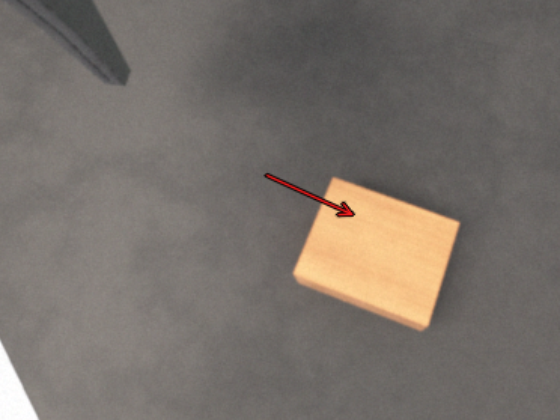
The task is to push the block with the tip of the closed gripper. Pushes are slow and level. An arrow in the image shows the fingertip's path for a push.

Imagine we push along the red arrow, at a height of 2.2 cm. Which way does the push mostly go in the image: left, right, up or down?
right

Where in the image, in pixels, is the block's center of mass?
(376, 253)

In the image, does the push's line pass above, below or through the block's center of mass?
Above it

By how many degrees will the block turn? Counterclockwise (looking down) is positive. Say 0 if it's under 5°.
-9
